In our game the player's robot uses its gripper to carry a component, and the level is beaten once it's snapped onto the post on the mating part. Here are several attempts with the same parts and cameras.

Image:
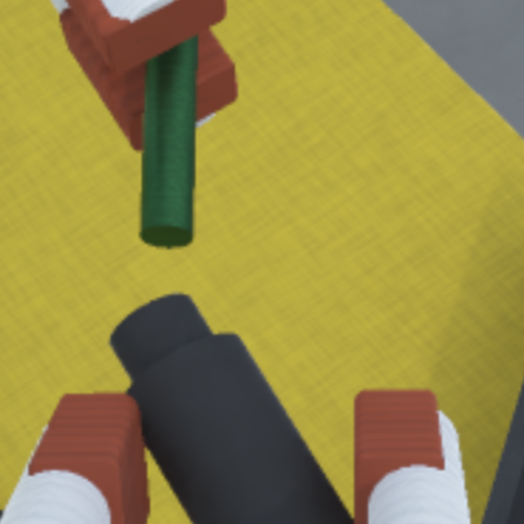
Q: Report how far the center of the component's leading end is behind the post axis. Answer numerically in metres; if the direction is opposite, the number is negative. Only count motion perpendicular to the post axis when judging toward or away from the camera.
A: 0.000

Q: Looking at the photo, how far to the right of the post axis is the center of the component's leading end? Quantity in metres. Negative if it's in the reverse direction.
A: -0.002
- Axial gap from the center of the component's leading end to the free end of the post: 0.012 m

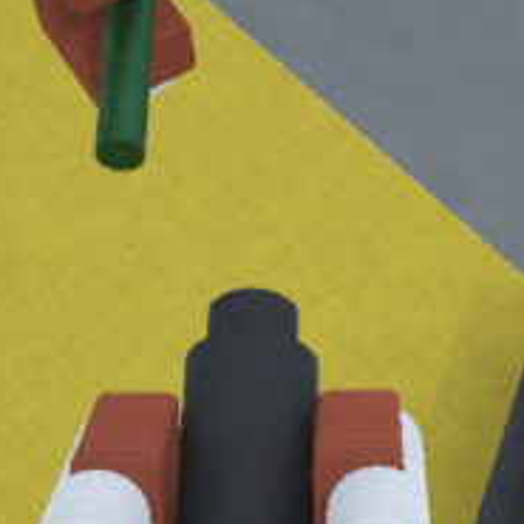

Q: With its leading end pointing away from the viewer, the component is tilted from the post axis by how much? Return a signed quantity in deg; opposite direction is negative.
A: 1.4

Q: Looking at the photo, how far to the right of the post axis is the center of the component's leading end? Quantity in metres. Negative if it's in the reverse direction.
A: 0.019
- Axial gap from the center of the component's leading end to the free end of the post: 0.026 m

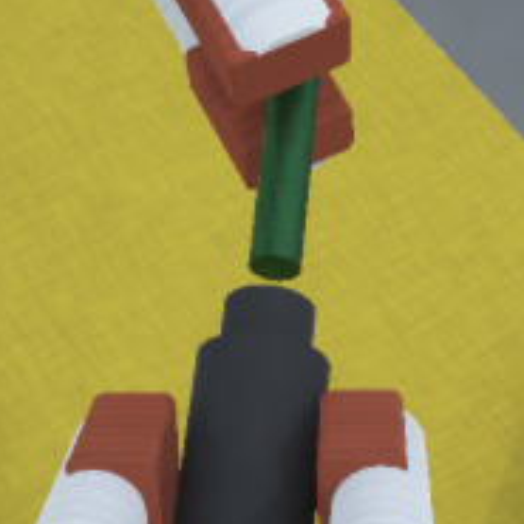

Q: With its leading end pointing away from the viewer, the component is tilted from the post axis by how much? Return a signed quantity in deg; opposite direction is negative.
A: 0.3

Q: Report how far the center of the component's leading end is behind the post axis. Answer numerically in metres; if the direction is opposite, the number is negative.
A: 0.000

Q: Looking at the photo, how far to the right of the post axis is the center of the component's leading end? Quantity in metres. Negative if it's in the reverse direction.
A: 0.000
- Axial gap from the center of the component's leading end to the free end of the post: 0.005 m

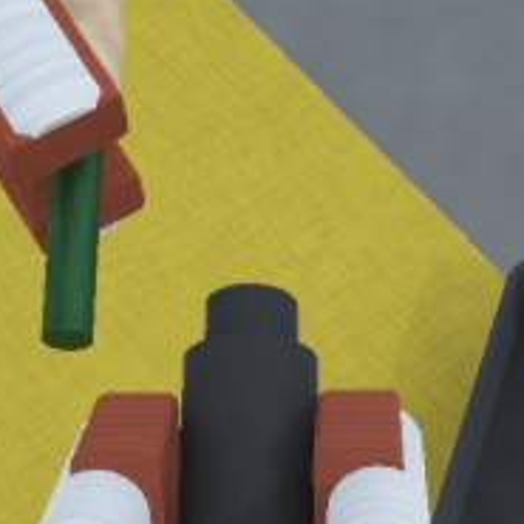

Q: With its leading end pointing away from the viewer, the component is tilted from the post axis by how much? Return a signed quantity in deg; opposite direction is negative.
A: 0.0

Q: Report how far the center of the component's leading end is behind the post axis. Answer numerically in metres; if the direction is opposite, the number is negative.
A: -0.015

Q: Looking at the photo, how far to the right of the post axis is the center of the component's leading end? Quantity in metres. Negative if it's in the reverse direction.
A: 0.024
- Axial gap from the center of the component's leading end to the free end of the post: 0.000 m

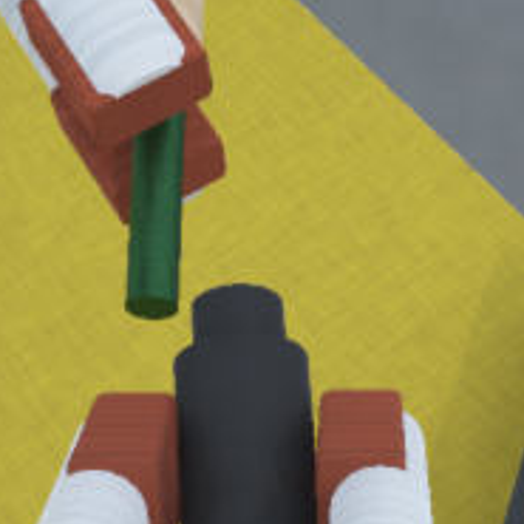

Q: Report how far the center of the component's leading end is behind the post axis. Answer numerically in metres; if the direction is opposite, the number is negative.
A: -0.004

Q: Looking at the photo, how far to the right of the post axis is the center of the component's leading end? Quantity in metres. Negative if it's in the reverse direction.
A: 0.011
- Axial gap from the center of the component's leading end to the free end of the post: 0.001 m

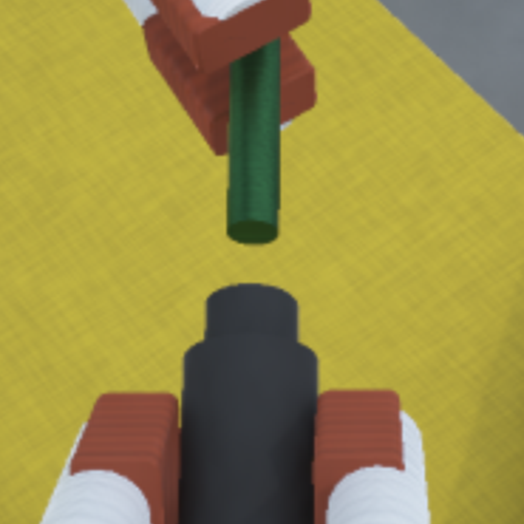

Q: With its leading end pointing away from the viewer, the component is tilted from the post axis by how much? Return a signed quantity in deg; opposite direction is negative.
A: 0.0

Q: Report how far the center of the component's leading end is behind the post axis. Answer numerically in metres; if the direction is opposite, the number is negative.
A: 0.000

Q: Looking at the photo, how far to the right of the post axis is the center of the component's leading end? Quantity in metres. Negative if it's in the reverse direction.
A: 0.000
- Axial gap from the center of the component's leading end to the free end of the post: 0.010 m

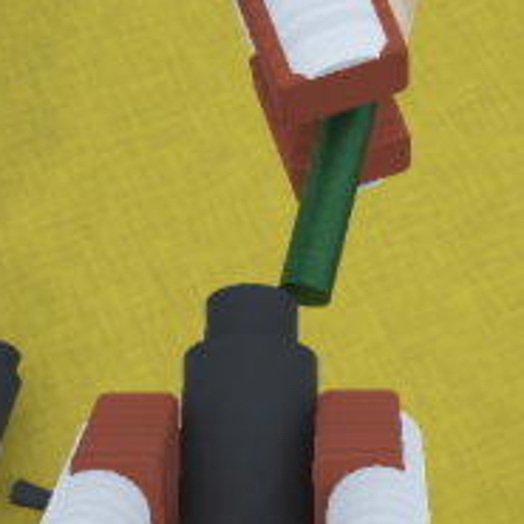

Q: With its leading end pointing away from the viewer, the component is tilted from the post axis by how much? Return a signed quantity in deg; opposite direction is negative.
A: 3.4

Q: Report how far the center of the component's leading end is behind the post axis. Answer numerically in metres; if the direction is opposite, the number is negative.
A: 0.002

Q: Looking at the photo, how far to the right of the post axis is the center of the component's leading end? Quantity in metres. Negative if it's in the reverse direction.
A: -0.006
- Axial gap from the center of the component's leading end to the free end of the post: 0.002 m

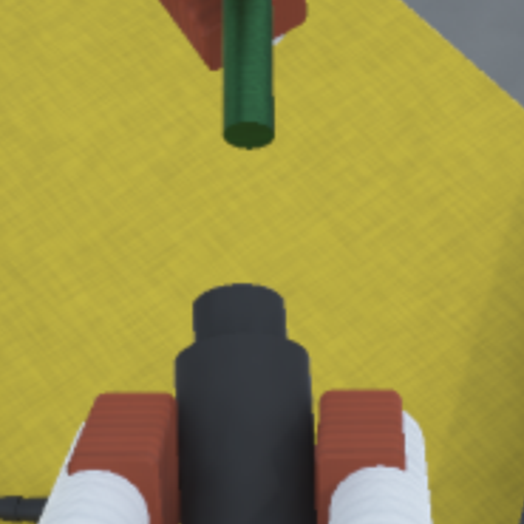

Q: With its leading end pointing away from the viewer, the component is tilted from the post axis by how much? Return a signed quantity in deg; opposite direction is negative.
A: 0.3

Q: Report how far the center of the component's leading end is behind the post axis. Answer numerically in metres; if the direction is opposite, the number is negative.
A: 0.000

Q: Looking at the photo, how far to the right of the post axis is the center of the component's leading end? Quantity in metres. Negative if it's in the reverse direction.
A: -0.002
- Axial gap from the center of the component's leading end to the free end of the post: 0.025 m
